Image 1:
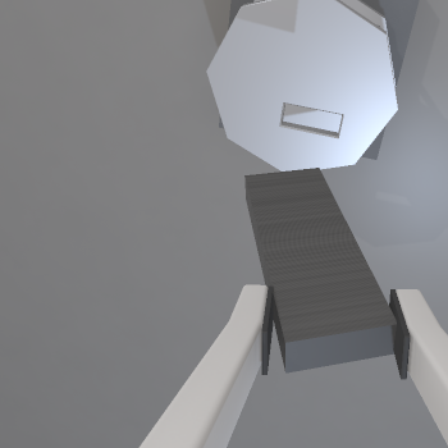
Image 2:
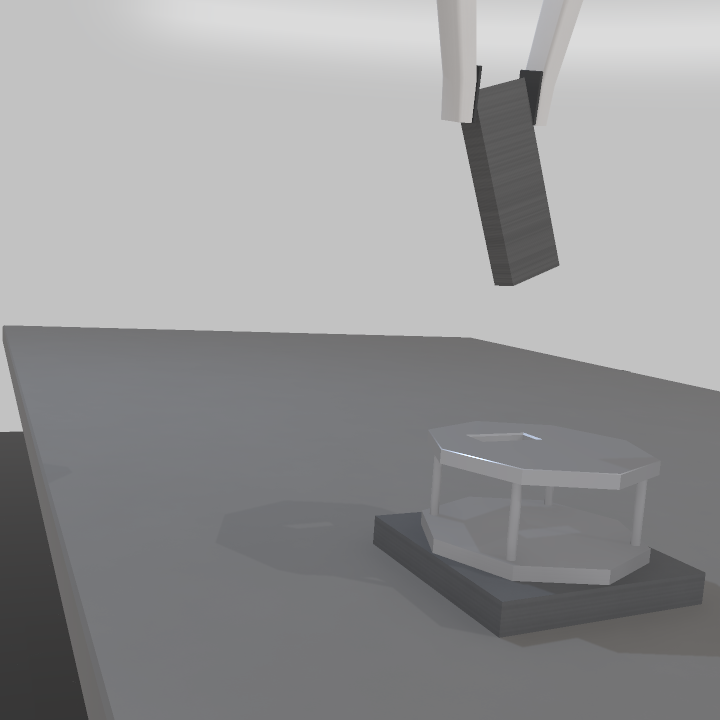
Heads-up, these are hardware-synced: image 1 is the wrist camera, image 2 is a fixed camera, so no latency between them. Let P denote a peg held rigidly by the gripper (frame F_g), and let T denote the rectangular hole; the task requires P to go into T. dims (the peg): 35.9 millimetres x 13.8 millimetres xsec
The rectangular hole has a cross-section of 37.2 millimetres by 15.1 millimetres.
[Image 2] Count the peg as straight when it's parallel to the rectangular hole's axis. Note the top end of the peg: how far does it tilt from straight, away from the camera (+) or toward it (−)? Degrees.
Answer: -12.7°
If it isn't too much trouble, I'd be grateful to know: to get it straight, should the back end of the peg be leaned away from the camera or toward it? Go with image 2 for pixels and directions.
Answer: Away
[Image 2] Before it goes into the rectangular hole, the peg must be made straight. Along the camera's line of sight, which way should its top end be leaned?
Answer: Away from the camera
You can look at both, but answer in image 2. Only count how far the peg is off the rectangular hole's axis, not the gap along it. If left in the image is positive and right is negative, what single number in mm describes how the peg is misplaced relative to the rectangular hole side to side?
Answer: -4.6 mm
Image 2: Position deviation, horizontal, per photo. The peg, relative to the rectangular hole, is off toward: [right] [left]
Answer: Right
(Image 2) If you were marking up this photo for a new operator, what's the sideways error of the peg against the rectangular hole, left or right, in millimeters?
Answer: Right, 4.6 mm
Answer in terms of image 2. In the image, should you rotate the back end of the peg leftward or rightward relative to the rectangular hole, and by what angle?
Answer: Rightward, 15.8°
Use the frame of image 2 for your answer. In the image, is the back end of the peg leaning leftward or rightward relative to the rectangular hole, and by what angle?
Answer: Leftward, 15.8°
